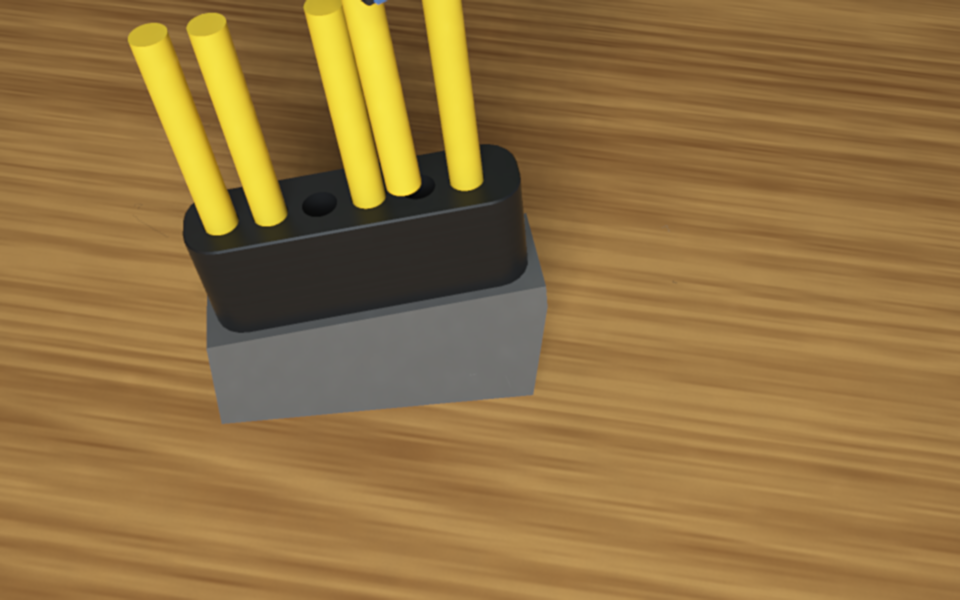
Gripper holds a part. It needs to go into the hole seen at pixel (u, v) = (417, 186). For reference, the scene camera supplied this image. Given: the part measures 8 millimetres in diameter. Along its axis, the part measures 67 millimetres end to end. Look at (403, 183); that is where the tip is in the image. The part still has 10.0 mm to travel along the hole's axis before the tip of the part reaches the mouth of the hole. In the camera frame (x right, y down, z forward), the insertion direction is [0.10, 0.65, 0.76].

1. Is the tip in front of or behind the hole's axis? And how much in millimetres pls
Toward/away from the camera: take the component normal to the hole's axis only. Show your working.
Tip at (403, 183), hole at (417, 186)
Gap along the axis ≈ 10.0 mm
Pushed straight in, it lands at (410, 214)
Its miss has a component of 26.2 px toward the viewer
Scale that way ≈ 2.92 px/mm
Offset = 26.2 / 2.92 = 9.0 mm
Answer: in front, 9.0 mm
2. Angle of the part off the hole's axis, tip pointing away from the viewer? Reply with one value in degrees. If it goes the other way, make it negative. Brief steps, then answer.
If it were straight, the part would be seen about 48° from end-on
It's seen about 51° from end-on
Its rear end leans 51 - 48 = 3° away from the viewer, so its tip points toward the viewer
Answer: -3
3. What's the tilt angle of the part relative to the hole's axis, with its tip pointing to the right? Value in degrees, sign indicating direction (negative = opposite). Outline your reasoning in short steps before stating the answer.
Tip at (403, 183)
30 mm back along its center line: (378, 73)
If it were straight, that would be at (382, 77)
The difference has a component of 2.9 px to the left
At about 4.86 px/mm, that's 2.9 / 4.86 = 0.6 mm
Its rear end leans asin(0.6 / 30) = 1° that way, so its tip points to the right
Answer: 1
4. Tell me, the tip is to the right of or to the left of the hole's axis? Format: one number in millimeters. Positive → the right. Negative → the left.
-3.0
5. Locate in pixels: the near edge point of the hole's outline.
(420, 198)
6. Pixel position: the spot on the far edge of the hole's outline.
(415, 175)
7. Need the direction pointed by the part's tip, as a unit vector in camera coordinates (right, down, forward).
[0.13, 0.68, 0.72]
